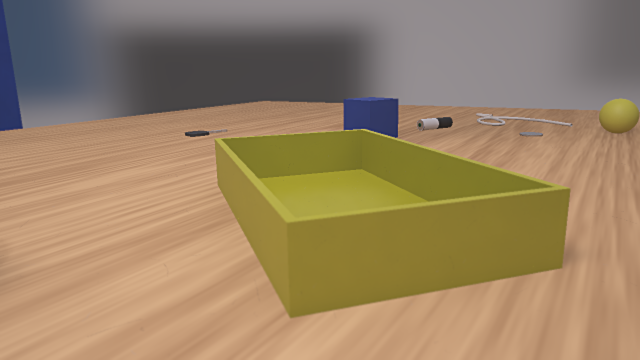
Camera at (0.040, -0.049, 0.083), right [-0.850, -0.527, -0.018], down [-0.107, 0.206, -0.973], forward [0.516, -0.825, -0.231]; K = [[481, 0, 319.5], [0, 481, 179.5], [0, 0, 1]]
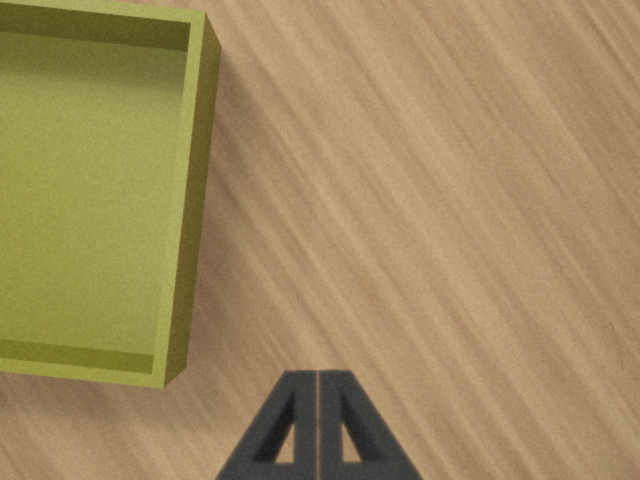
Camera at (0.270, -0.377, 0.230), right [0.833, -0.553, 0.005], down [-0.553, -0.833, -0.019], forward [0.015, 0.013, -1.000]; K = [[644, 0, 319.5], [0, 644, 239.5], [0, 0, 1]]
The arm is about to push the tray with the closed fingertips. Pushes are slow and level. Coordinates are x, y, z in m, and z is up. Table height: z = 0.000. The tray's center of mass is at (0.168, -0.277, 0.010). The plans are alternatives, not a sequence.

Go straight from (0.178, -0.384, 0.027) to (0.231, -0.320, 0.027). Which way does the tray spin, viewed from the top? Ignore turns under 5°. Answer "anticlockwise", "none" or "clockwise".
anticlockwise

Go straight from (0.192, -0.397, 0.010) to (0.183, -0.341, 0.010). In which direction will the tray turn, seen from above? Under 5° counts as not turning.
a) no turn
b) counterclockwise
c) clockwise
b

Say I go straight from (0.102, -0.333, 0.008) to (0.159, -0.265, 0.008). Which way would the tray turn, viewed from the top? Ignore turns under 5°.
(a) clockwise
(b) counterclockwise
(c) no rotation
a

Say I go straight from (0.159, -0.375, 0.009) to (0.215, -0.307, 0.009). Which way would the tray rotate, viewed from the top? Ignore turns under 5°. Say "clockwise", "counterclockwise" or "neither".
counterclockwise

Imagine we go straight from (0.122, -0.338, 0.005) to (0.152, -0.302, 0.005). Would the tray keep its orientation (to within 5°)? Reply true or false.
true
